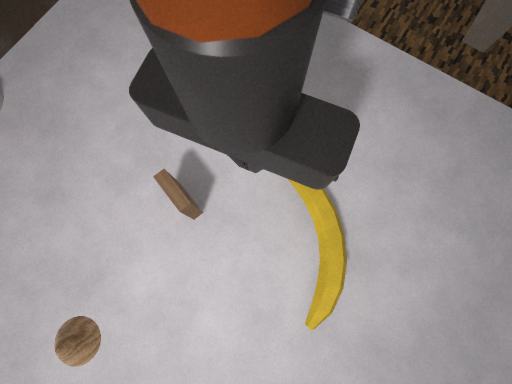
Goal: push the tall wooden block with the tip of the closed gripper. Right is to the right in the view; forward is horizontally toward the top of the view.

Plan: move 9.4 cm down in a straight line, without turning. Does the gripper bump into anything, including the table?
Yes
